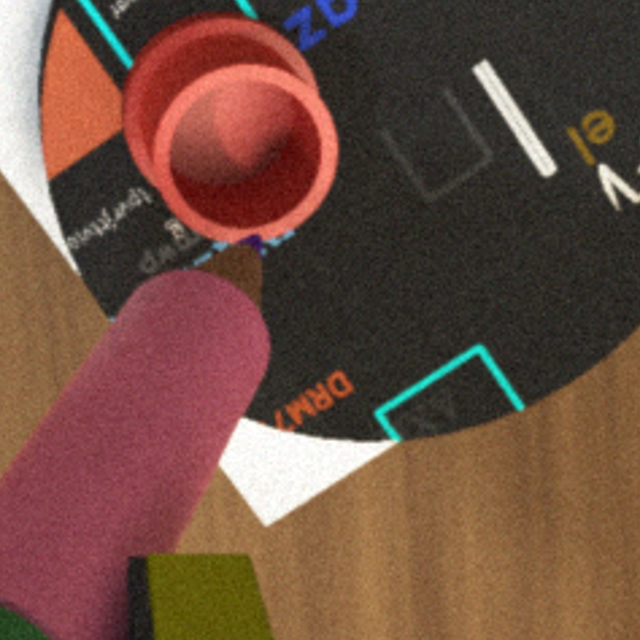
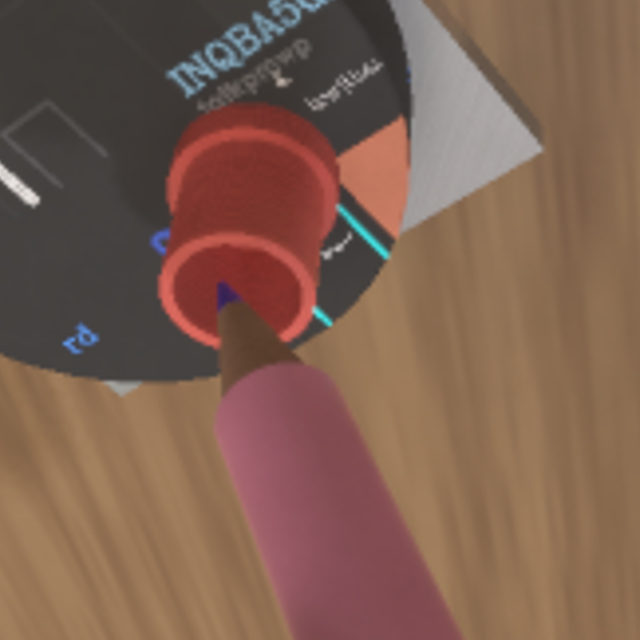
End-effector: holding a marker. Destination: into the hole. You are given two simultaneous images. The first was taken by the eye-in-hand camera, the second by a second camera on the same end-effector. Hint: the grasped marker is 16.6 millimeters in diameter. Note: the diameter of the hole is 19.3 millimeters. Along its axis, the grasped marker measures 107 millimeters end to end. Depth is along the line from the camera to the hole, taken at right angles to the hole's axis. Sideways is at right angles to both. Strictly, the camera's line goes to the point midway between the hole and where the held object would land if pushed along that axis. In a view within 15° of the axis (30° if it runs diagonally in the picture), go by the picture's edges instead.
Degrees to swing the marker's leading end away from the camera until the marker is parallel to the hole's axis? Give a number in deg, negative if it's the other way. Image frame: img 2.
-11
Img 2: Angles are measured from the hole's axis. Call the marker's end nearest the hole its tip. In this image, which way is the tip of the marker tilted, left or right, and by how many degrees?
Left, 18 degrees
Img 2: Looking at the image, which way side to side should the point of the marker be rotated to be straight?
Right
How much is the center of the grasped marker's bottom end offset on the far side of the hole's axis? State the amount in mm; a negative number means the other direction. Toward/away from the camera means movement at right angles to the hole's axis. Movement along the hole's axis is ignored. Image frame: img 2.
-8.3
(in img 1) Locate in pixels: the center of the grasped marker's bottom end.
x=255, y=239
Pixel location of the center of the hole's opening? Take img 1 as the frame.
x=245, y=155
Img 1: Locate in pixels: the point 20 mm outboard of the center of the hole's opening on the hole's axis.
x=269, y=195
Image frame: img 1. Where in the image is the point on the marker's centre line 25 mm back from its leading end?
x=206, y=319
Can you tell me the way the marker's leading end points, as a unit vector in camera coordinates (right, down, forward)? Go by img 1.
[0.34, -0.36, 0.87]
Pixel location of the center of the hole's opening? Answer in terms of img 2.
x=237, y=294
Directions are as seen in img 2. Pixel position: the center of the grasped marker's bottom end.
x=222, y=286
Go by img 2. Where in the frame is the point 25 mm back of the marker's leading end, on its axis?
x=267, y=388
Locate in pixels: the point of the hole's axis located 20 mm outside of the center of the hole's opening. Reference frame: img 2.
x=223, y=388
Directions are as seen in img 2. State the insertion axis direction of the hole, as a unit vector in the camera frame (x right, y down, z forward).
[0.00, -0.71, 0.70]
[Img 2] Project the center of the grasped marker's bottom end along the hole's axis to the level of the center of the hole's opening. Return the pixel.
x=228, y=249
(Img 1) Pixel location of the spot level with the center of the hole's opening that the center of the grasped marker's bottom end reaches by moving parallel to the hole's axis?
x=246, y=221
